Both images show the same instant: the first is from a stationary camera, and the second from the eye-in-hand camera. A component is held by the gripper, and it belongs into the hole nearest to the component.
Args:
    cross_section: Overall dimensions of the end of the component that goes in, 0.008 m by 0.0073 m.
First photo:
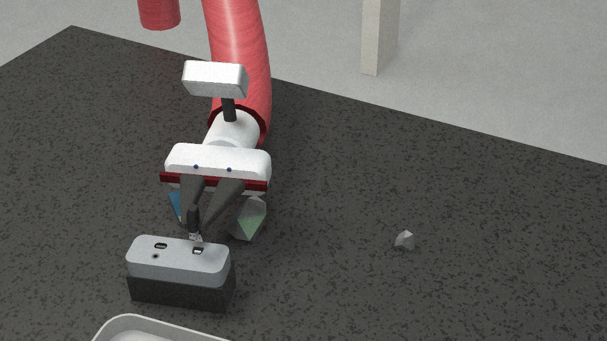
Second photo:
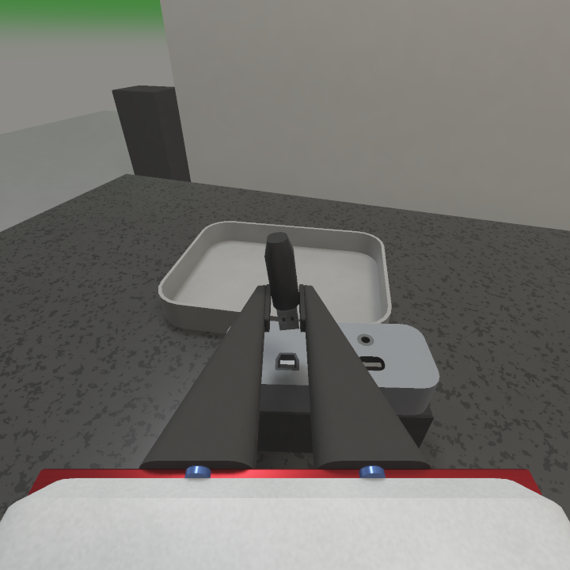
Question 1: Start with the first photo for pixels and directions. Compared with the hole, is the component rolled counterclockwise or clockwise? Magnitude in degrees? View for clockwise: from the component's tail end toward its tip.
2 deg counterclockwise
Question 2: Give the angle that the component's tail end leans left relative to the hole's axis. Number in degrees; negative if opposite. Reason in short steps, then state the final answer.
Tip at (193, 236)
30 mm back along its center line: (193, 215)
If it were straight, that would be at (189, 213)
The difference has a component of 2.9 px right
At about 1.11 px/mm, that's 2.9 / 1.11 = 2.6 mm
Its tail end leans asin(2.6 / 30) = 5° that way, so its tip points left
So: -5
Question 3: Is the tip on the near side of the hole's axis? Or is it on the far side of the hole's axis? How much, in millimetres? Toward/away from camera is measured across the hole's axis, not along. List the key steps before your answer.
The first photo: tip at (193, 236), hole at (197, 250)
The second photo: tip at (289, 324), hole at (287, 361)
Let g be the gap along the axis, d the offset away from the first photo's camera, and s the offset to the right in the first photo
s ≈ -1.7 mm
In the first photo it looks 13.4 mm out along the axis: 0.72 g + 0.7 d = 13.4
In the second photo it looks 15.0 mm out along the axis: 0.64 g - 0.7 d - 0.3 s = 15.0
Solving: g = 20.5 mm, d = -2.0 mm
So: 2.0 mm to the near side
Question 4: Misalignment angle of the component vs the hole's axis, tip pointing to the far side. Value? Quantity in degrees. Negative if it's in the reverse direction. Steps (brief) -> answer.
Tip at (193, 236)
30 mm back along its center line: (193, 215)
If it were straight, that would be at (189, 213)
The difference has a component of 2.3 px to the near side
At about 0.72 px/mm, that's 2.3 / 0.72 = 3.2 mm
Its tail end leans asin(3.2 / 30) = 6° that way, so its tip points to the far side
So: 6
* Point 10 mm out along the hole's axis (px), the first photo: (196, 243)
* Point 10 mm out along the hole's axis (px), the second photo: (287, 345)
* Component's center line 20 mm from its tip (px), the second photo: (283, 284)
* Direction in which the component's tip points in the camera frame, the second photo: [0.12, 0.83, 0.54]
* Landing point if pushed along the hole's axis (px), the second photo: (289, 357)
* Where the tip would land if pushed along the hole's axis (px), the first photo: (195, 252)
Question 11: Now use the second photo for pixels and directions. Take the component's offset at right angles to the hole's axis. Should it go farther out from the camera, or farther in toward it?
Farther in toward the camera, 2.5 mm.
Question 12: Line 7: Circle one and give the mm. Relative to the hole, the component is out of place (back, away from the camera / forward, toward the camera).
Back, away from the camera, 2.5 mm
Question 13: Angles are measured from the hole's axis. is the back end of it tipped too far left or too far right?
left
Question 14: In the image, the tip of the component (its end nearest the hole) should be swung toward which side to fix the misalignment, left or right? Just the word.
left
